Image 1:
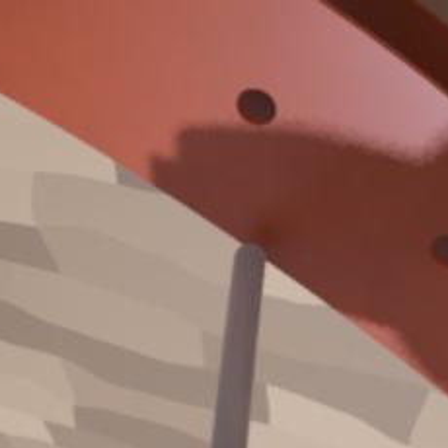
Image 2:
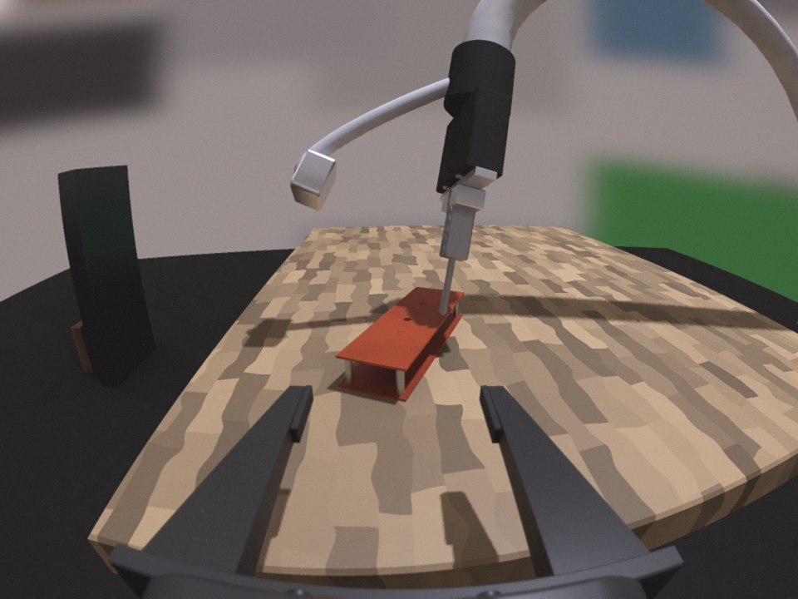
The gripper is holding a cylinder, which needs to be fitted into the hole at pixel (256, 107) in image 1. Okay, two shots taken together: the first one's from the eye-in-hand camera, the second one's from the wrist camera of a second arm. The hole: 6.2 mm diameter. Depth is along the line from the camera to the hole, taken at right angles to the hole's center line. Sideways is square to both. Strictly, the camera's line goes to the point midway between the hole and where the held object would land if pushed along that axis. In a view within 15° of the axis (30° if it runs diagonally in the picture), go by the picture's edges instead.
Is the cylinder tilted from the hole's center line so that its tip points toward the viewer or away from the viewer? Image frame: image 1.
toward
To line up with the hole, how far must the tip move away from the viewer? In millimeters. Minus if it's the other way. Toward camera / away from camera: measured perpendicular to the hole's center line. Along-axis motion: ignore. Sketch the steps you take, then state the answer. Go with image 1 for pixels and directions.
Image 1: tip at [251, 247], hole at [256, 107]
Image 2: tip at [442, 315], hole at [407, 319]
Let g be the gap along the axis, d the offset away from image 1's camera, and s the offset to the right in image 1
s ≈ 13.0 mm
In image 1 it looks 17.7 mm out along the axis: 0.57 g + 0.82 d - 0.08 s = 17.7
In image 2 it looks 3.0 mm out along the axis: 0.93 g - 0.14 d + 0.35 s = 3.0
Solving: g = 1.6 mm, d = 21.7 mm
Answer: -21.7
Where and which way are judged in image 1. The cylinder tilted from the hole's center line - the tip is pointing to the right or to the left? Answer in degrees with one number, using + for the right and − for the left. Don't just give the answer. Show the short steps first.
Tip at [251, 247]
30 mm back along its center line: [232, 408]
If it were straight, that would be at [167, 371]
The difference has a component of 76.3 px to the right
At about 6.96 px/mm, that's 76.3 / 6.96 = 11.0 mm
Its rear end leans asin(11.0 / 30) = 22° that way, so its tip points to the left
Answer: -22
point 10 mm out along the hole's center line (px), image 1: [226, 137]
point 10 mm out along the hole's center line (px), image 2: [407, 306]
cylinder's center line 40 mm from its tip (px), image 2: [451, 260]
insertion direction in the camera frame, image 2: [0.01, 0.94, 0.33]
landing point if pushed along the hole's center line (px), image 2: [441, 317]
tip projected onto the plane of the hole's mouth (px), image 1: [255, 241]
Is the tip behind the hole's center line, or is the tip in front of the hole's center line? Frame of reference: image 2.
behind
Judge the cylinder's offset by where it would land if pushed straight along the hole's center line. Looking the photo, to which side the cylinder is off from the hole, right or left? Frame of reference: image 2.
Right
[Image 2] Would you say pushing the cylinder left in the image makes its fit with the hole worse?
No
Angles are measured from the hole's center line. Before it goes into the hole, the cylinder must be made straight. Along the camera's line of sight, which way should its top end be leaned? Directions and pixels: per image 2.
Toward the camera
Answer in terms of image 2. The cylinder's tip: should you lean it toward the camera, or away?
away
